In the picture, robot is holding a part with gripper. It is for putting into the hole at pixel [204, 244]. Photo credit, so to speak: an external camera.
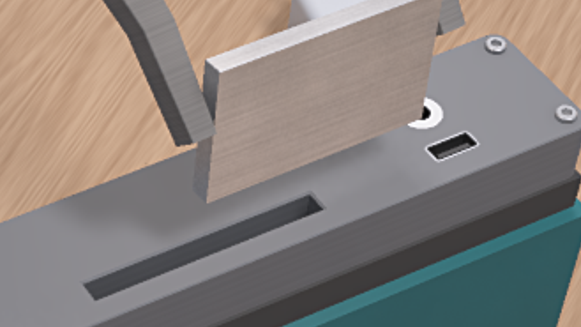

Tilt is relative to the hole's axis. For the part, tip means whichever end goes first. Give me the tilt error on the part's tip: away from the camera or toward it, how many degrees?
Toward the camera, 7°
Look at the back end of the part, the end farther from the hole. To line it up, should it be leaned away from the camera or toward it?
Toward it
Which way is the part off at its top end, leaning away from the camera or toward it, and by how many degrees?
Away from the camera, 7°
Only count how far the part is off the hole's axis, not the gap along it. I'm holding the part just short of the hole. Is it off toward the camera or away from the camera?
It's off away from the camera.
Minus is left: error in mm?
22 mm
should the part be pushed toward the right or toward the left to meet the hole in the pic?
toward the left
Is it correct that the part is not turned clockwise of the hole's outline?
Yes
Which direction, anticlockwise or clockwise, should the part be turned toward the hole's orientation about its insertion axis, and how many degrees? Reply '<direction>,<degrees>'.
clockwise,3
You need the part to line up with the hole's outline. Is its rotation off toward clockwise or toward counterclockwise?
It's off toward counterclockwise.
